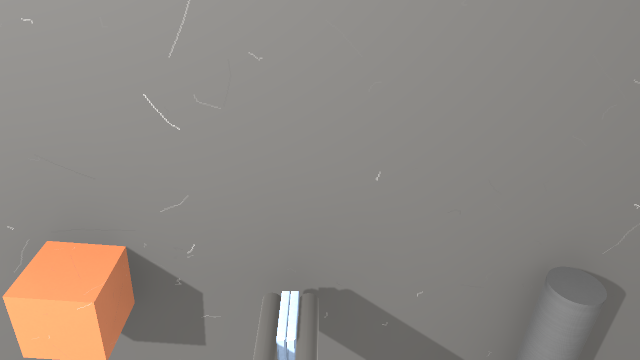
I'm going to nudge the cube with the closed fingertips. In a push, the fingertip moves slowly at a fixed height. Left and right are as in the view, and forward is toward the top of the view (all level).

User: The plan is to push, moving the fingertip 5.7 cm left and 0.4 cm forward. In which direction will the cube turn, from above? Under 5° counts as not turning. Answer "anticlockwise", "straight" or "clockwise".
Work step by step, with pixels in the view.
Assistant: The push goes from (291, 309) to (100, 297).
In the view, it goes mostly left.
The center of mass is at (76, 300). Projected to the push's height, it's at (78, 296).
The push's line passes through the center of mass.
Pushing left, through the center of mass, slides it with almost no turn.
Answer: straight
